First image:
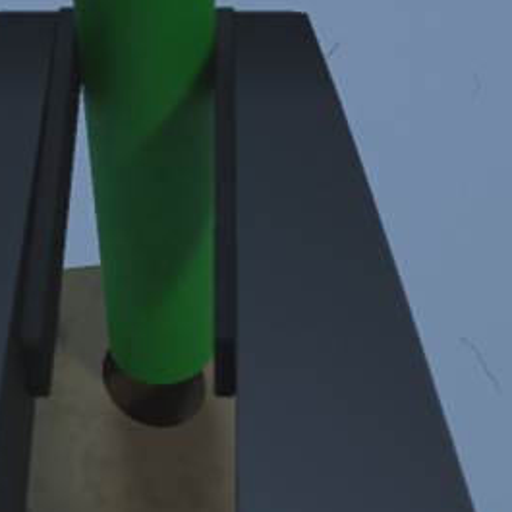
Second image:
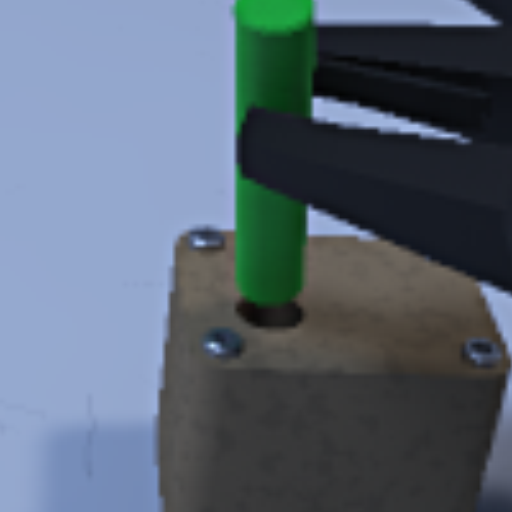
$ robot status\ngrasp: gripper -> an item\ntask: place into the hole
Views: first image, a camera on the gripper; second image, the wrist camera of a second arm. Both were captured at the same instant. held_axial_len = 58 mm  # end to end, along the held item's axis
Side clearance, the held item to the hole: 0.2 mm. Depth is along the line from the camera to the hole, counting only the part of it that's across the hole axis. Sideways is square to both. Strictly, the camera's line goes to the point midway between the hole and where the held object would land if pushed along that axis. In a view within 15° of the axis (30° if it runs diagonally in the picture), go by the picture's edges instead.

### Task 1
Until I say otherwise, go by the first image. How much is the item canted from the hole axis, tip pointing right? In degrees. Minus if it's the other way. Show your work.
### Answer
Tip at [163, 340]
30 mm back along its center line: [152, 141]
If it were straight, that would be at [273, 158]
The difference has a component of 111.3 px left
At about 11.55 px/mm, that's 111.3 / 11.55 = 9.6 mm
Its upper end leans asin(9.6 / 30) = 19° that way, so its tip points right
Final answer: +19
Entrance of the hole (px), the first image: [154, 378]
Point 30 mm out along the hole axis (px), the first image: [259, 207]
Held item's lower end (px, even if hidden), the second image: [270, 281]
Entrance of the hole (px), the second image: [270, 311]
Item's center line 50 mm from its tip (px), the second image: [274, 49]
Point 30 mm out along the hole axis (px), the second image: [293, 147]
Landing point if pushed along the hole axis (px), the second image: [265, 313]
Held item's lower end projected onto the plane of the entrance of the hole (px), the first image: [144, 371]
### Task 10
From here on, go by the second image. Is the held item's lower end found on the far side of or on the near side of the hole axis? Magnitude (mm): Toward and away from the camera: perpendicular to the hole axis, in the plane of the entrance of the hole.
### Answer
Near side, 1.0 mm
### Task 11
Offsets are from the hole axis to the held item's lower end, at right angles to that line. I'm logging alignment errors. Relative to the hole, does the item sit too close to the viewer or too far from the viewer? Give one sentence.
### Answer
It sits too close to the viewer.
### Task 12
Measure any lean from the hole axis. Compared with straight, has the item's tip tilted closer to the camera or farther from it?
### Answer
Farther from the camera.
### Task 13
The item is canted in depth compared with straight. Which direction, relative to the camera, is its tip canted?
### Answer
Away from the camera
